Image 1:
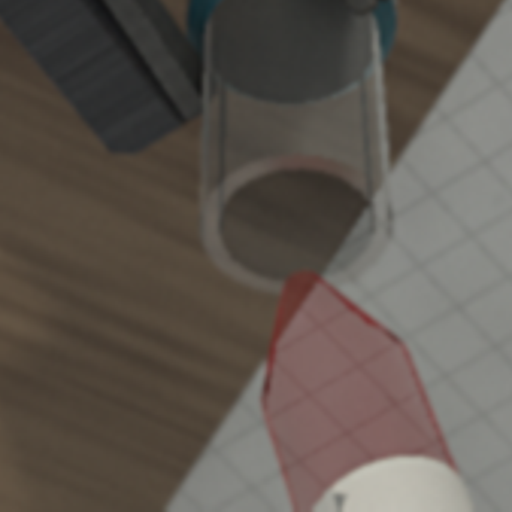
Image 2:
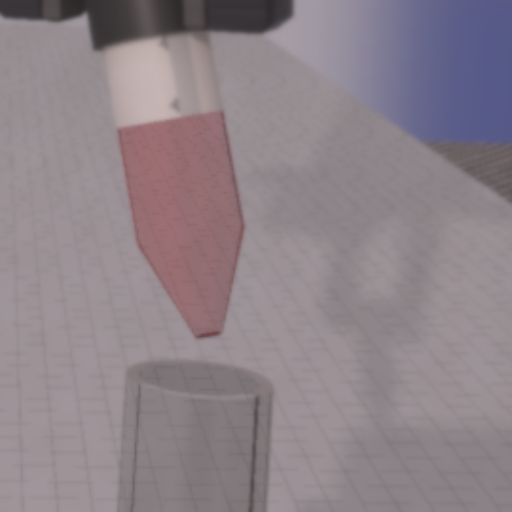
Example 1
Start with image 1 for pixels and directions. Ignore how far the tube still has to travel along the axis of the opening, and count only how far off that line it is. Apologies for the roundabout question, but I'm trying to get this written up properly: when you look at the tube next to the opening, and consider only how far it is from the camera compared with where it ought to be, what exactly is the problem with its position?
It's too far from the camera
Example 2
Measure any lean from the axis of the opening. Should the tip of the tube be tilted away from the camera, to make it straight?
No
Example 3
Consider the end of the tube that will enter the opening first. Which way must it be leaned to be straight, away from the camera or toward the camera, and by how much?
Toward the camera, 3.7°
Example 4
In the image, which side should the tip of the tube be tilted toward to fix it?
Right
